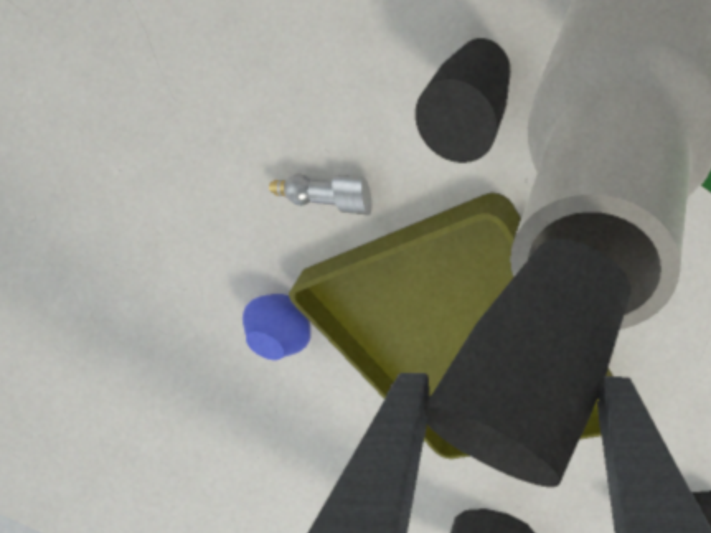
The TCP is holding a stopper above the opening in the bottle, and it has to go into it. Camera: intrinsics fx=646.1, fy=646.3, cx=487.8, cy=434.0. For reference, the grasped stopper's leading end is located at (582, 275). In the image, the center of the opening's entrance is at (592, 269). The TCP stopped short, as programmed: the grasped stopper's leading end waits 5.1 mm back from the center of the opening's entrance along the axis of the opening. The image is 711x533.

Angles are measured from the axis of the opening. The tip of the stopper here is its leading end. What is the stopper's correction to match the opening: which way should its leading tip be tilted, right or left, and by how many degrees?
Left, 14 degrees
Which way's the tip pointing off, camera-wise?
Toward the camera.
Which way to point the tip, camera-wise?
Away from the camera.
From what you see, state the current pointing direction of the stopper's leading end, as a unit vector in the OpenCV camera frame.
[0.46, -0.86, 0.24]
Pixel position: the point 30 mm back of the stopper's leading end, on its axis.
(500, 428)
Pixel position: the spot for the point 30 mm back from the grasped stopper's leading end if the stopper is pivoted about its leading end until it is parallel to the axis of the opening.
(550, 413)
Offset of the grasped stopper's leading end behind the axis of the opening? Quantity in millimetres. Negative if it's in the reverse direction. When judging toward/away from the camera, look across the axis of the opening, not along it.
-2.6
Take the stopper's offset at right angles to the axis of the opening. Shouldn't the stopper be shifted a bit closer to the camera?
No
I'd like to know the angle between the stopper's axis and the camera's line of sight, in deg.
60 degrees
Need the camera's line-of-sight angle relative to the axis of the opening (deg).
39 degrees
